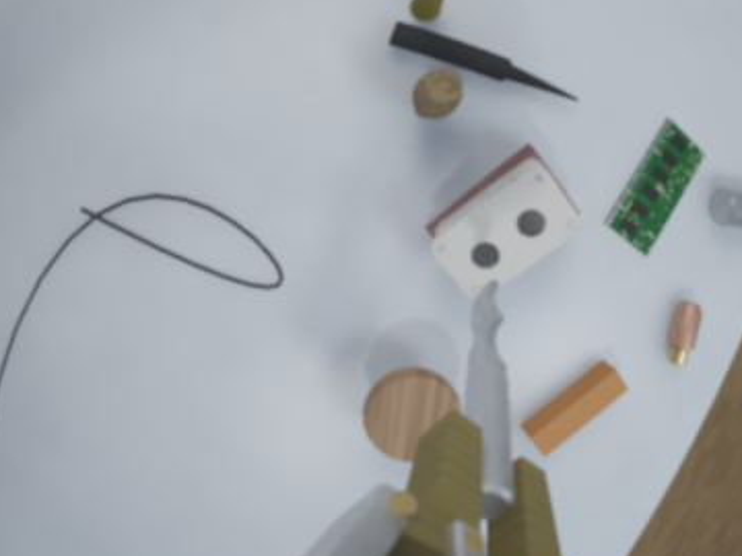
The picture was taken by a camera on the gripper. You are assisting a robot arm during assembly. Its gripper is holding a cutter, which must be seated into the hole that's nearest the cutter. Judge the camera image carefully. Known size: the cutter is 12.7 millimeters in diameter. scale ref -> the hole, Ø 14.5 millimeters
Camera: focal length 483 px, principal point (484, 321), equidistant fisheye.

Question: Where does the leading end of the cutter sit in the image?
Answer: (488, 291)
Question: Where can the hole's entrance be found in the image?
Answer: (485, 256)
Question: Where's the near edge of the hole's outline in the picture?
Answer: (485, 241)
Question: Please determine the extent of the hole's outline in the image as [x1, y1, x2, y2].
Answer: [470, 241, 500, 270]
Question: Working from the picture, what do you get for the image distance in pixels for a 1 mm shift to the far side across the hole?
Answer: 1.9
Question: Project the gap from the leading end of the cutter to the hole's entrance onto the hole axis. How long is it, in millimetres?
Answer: Can't tell exactly at this size: about 31 to 55 mm. A closer look would settle it.
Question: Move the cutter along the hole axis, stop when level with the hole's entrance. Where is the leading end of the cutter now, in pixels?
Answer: (487, 258)
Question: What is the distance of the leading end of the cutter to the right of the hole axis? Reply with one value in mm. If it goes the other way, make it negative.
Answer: 1.1
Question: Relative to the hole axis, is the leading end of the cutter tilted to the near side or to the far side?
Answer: near side
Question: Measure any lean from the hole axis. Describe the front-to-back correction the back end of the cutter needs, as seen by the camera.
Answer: Leaning toward the camera
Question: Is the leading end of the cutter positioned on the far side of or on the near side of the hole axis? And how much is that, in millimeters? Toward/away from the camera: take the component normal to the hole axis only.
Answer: 1.1 mm to the far side
